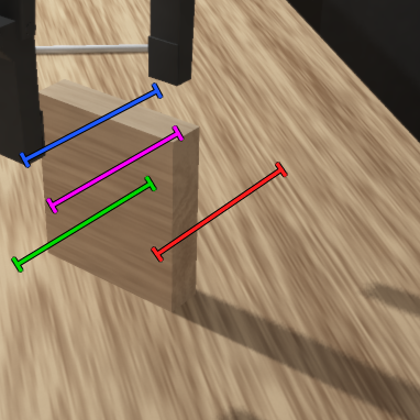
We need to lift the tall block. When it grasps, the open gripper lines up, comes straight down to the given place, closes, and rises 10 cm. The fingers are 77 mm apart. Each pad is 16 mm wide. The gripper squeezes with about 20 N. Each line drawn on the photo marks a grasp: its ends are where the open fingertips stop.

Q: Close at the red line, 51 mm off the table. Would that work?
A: No.
